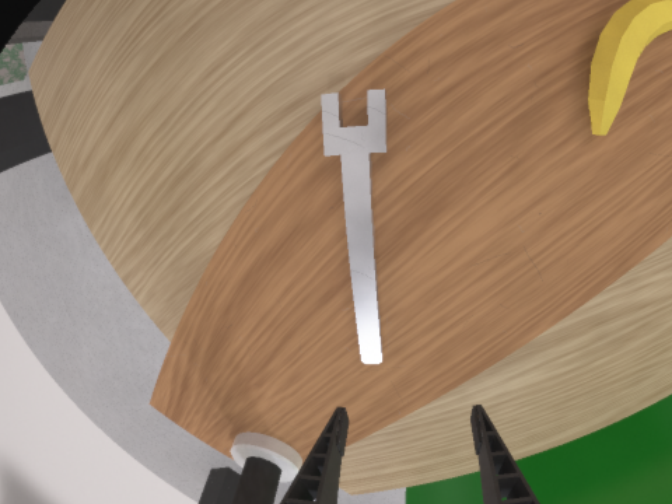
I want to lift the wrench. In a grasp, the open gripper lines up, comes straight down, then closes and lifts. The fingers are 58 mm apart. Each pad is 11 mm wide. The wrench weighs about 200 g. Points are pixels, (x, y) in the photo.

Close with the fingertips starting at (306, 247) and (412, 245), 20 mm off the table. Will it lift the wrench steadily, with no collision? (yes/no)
no
